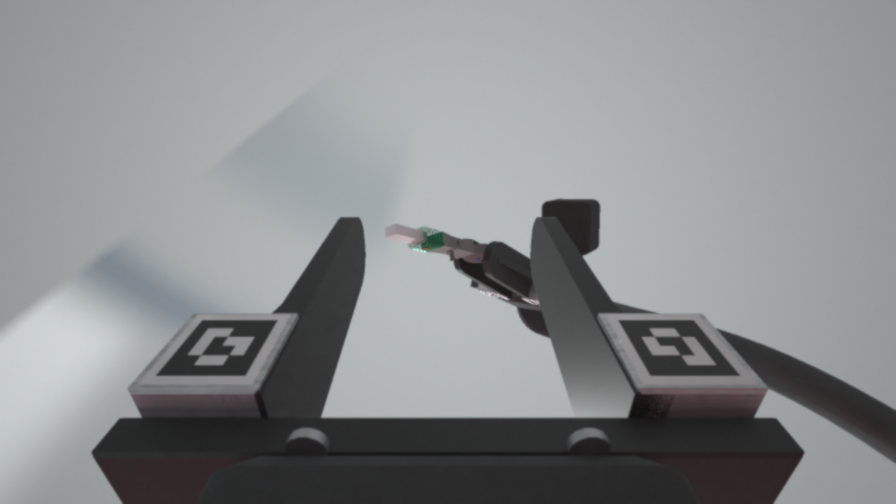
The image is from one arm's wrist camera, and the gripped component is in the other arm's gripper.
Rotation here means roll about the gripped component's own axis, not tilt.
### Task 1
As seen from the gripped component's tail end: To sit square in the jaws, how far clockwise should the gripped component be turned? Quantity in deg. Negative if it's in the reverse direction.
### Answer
-19
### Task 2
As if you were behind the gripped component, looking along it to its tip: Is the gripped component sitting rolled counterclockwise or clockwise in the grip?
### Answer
Clockwise
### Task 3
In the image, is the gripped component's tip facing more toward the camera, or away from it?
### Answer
Toward
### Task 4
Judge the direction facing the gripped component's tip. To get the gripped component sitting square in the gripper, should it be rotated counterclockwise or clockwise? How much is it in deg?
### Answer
19° clockwise
